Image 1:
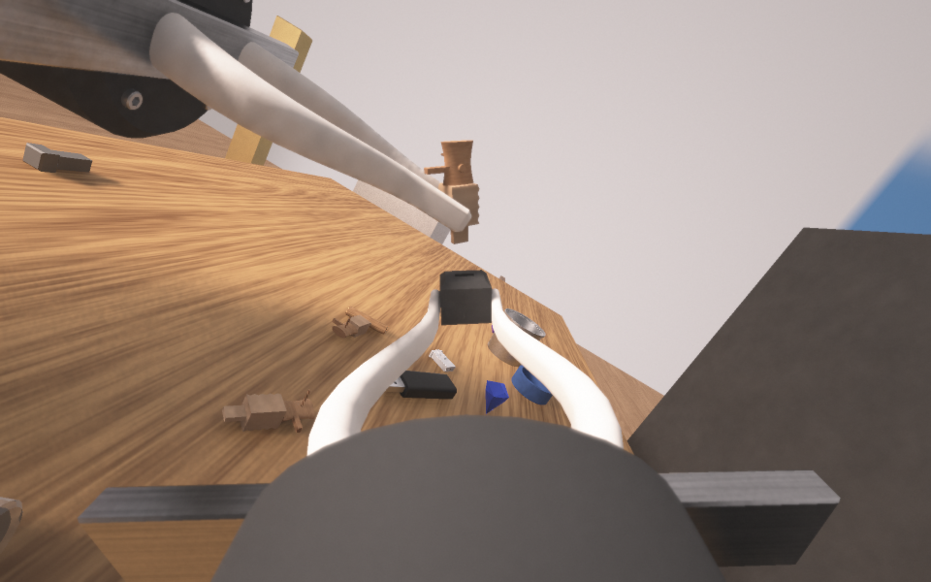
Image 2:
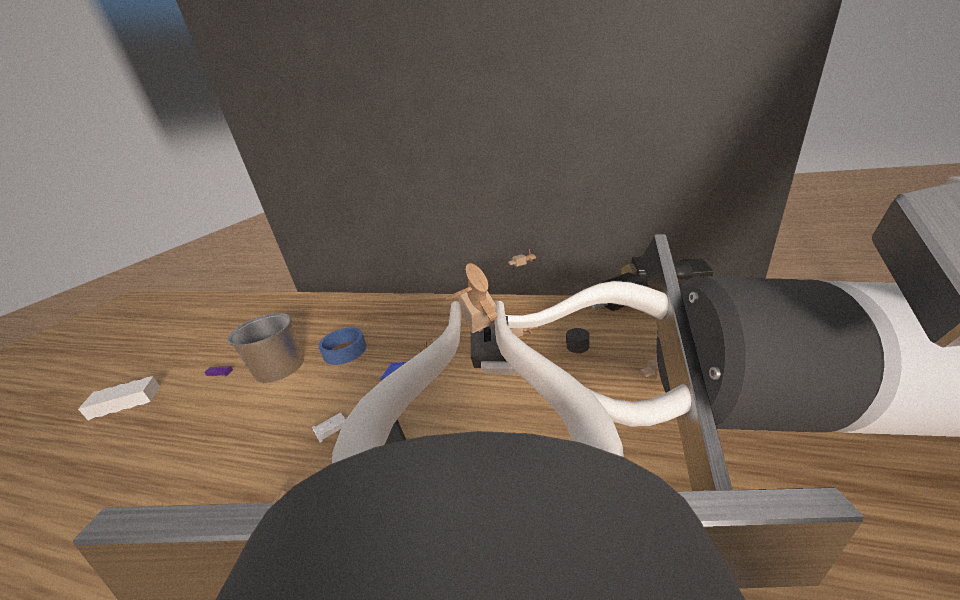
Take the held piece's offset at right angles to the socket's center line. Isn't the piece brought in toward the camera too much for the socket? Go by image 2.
Yes
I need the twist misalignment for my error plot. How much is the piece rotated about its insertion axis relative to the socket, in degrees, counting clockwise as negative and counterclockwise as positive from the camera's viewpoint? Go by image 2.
27°
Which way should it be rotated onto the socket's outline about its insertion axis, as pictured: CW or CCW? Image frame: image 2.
CW
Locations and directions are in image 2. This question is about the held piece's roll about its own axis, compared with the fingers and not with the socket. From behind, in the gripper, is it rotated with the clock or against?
against
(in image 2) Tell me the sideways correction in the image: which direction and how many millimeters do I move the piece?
Right, 3.2 mm
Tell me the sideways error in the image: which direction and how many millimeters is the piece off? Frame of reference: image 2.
Left, 3.2 mm
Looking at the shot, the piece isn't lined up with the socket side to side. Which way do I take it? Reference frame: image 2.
Right
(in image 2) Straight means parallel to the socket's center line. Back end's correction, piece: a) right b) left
b
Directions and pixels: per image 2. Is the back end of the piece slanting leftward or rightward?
It slants rightward.
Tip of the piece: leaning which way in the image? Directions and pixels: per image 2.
Left
